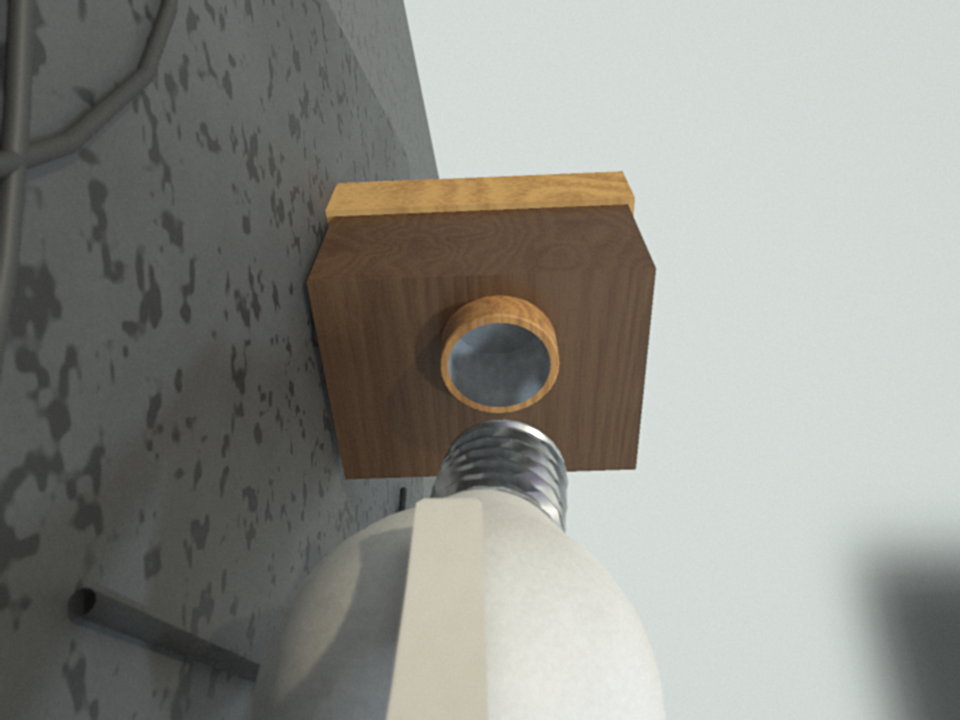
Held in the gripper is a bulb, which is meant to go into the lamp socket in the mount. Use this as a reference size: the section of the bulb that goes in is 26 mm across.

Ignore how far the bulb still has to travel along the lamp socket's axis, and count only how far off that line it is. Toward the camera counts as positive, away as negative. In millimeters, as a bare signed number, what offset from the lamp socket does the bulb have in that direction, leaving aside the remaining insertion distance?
5.6
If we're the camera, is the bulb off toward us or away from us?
toward us
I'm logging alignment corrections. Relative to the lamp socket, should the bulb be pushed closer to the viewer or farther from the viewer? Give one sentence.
It should be pushed farther from the viewer.
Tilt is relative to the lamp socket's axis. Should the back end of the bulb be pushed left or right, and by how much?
Right, 7°
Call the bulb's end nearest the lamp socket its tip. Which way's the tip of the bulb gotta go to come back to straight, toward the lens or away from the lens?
Toward
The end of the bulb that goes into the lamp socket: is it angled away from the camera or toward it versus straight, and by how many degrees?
Away from the camera, 11°
